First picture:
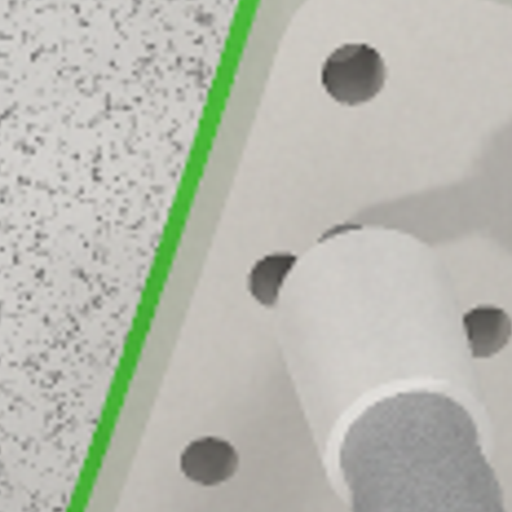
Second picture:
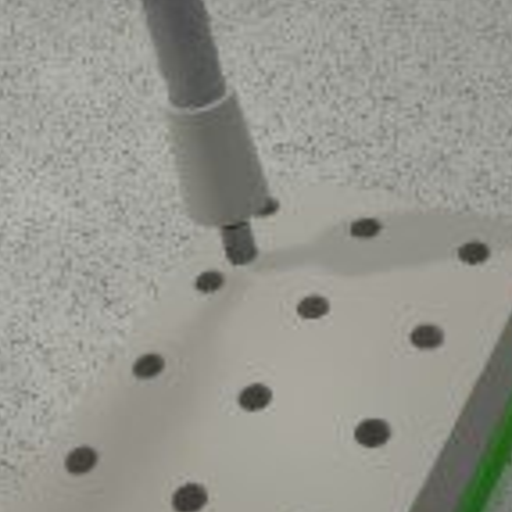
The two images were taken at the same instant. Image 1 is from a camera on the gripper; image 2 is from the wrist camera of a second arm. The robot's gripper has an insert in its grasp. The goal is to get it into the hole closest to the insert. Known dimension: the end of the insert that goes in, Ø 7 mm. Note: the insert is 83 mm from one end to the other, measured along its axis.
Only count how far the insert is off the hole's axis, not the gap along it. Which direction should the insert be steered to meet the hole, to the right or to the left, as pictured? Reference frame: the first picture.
It should be steered to the left.
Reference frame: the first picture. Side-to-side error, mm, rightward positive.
8.4 mm
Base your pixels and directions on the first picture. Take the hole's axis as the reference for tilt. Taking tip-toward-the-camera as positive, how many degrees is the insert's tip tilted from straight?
-1.7 degrees
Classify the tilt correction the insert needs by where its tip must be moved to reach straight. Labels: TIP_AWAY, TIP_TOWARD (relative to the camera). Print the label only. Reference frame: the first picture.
TIP_TOWARD
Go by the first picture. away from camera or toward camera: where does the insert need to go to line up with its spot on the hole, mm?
away from camera, 3.3 mm
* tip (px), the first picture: [345, 250]
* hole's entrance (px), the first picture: [279, 281]
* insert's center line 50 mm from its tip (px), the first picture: [420, 487]
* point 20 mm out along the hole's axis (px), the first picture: [294, 364]
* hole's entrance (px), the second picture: [209, 281]
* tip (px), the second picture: [242, 255]
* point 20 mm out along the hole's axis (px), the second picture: [188, 216]
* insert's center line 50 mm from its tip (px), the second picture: [191, 69]
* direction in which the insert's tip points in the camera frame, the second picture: [0.18, 0.58, 0.79]
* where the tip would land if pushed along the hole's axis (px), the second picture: [245, 265]
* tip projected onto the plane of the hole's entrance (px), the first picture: [342, 239]
